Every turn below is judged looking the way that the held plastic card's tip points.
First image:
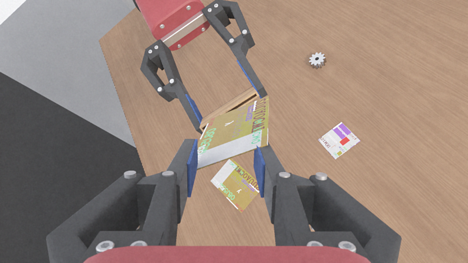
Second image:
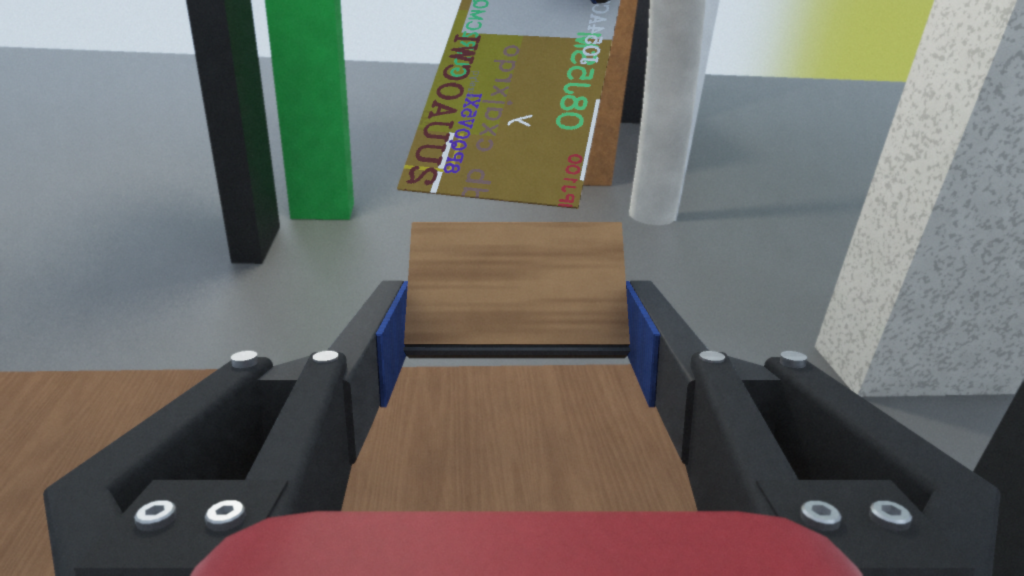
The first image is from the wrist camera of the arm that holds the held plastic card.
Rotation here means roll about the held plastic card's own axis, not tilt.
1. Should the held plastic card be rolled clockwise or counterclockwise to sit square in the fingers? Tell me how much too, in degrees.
26 degrees clockwise
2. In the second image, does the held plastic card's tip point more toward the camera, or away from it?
Toward
